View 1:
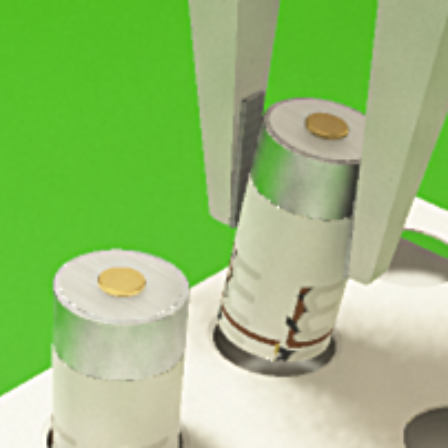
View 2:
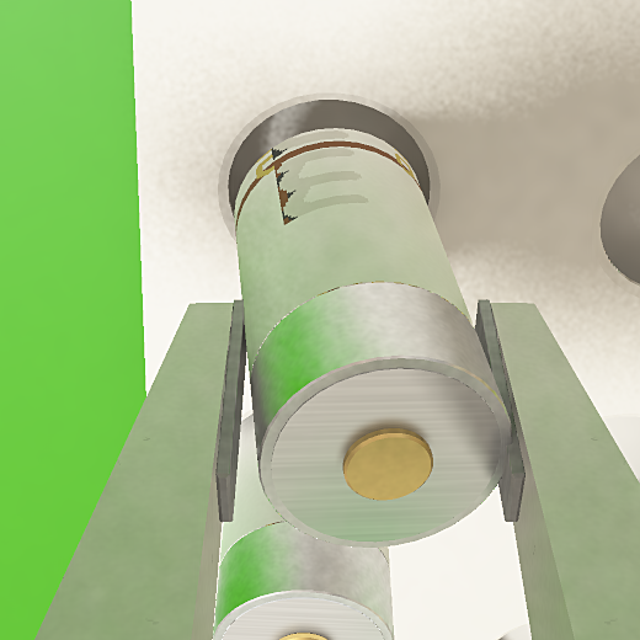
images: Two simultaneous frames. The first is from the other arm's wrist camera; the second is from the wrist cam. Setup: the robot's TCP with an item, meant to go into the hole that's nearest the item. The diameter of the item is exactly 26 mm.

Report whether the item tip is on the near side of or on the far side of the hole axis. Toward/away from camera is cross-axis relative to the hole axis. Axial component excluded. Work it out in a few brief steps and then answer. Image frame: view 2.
View 2: leading end at (328, 213), hole at (329, 195)
View 1: leading end at (273, 326), hole at (275, 337)
Let g be the gap along the axis, d the offset away from view 2's camera, and s the offset to the right in view 2
s ≈ -0.1 mm
In view 2 it looks 2.5 mm out along the axis: 0.51 g + 0.86 d = 2.5
In view 1 it looks 2.3 mm out along the axis: 0.83 g - 0.49 d - 0.28 s = 2.3
Solving: g = 3.3 mm, d = 1.0 mm
Answer: far side
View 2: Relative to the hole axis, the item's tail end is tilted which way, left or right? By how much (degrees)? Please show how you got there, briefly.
Leading end at (328, 213)
50 mm back along its center line: (387, 460)
If it were straight, that would be at (331, 474)
The difference has a component of 55.1 px right
At about 9.89 px/mm, that's 55.1 / 9.89 = 5.6 mm
Its tail end leans asin(5.6 / 50) = 6° that way, so its leading end points left
Answer: right, 6°
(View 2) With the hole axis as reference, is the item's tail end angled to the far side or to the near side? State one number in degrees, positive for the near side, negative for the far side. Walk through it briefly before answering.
If it were straight, the item would be seen about 32° from end-on
It's seen about 31° from end-on
Its tail end leans 32 - 31 = 1° to the near side, so its leading end points to the far side
Answer: 1
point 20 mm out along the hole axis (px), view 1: (284, 261)
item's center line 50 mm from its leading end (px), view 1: (326, 129)
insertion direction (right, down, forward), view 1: [-0.07, 0.75, 0.66]
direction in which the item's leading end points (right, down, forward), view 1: [-0.18, 0.71, 0.68]
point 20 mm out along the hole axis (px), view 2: (330, 277)
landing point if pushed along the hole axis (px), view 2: (328, 201)
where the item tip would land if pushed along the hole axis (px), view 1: (272, 338)
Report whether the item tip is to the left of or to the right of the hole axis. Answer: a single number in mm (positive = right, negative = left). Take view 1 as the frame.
-0.5
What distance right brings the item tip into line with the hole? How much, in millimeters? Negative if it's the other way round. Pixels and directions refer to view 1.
0.5
